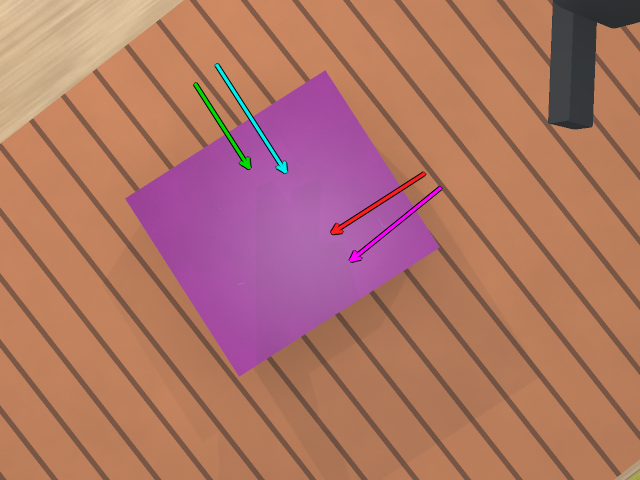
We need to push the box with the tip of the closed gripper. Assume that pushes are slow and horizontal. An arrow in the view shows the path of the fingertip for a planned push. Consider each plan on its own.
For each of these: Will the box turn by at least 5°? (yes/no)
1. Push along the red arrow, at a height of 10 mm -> yes
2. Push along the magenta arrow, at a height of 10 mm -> yes
